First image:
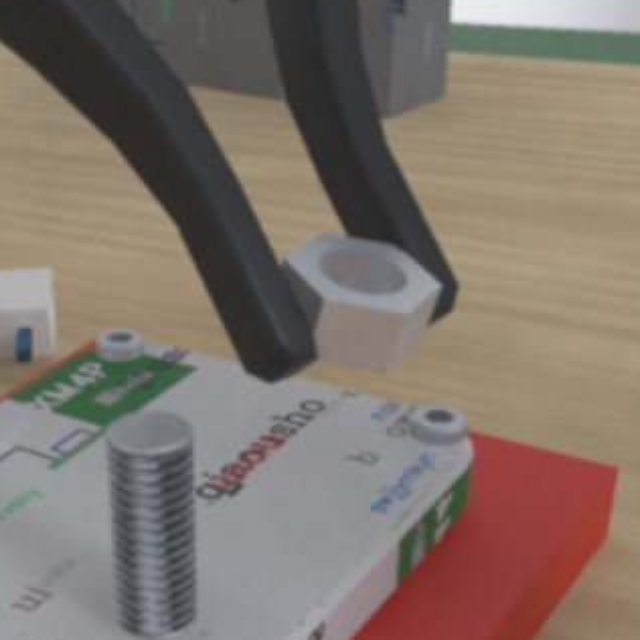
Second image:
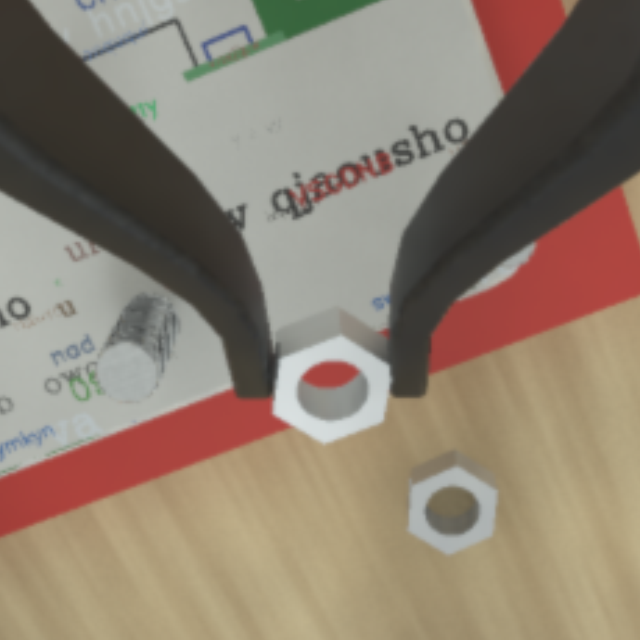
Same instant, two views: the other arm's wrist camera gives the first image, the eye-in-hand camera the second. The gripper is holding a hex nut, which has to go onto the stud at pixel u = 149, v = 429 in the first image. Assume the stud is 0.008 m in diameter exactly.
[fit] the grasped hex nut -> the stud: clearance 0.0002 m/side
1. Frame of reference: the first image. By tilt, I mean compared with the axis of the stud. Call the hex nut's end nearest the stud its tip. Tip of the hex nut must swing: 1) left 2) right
2
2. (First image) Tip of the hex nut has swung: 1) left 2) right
1
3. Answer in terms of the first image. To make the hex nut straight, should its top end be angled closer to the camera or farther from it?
It should be angled farther from the camera.
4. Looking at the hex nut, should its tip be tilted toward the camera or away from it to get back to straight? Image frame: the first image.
toward
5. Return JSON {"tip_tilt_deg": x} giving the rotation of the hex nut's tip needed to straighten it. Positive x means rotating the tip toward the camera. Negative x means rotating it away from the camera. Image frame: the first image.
{"tip_tilt_deg": 7}
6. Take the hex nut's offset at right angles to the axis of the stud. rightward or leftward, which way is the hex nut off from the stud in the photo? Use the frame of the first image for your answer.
rightward
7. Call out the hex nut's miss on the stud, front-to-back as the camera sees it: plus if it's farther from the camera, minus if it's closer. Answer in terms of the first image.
+16.7 mm
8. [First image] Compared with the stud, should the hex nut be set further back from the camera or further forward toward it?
Further forward
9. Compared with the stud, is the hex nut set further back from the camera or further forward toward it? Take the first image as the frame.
Further back
